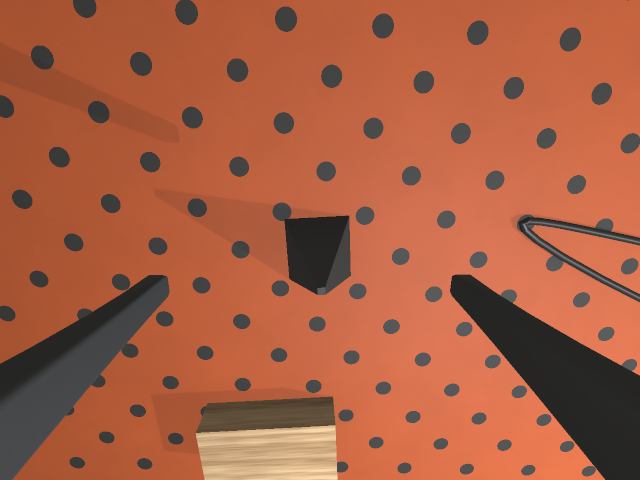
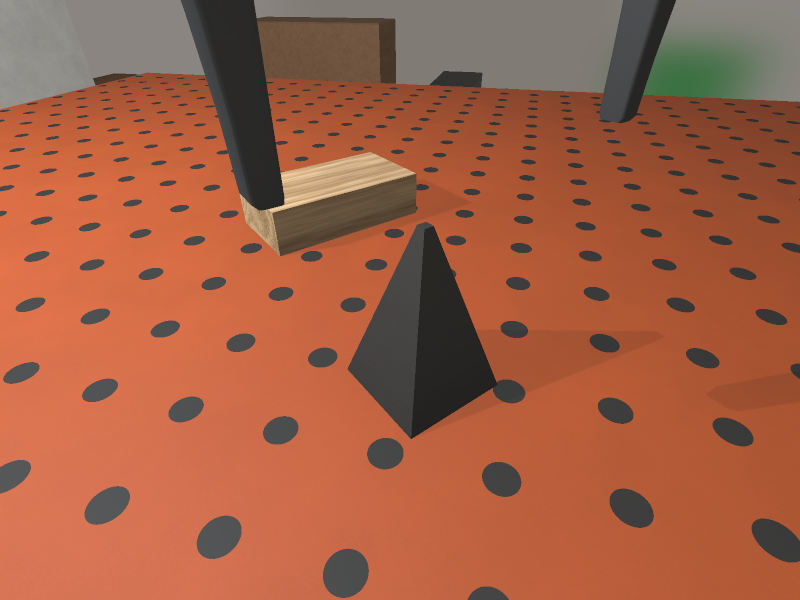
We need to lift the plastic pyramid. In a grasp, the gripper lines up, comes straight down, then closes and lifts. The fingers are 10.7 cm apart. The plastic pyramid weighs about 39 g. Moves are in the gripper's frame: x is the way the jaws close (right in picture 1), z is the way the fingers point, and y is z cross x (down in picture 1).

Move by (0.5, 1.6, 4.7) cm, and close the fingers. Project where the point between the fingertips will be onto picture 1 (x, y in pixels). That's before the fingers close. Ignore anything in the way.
(320, 274)

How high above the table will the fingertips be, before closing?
4.5 cm

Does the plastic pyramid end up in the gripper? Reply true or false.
true

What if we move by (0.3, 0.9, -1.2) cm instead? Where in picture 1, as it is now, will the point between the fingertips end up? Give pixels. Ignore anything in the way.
(320, 321)

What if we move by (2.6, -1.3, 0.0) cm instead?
(382, 250)

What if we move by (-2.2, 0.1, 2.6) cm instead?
(262, 263)

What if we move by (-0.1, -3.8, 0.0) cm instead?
(308, 183)

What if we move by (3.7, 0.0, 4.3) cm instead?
(383, 249)

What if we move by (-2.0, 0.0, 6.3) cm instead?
(275, 238)

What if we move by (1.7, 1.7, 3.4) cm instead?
(345, 287)

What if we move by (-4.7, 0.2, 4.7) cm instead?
(221, 250)
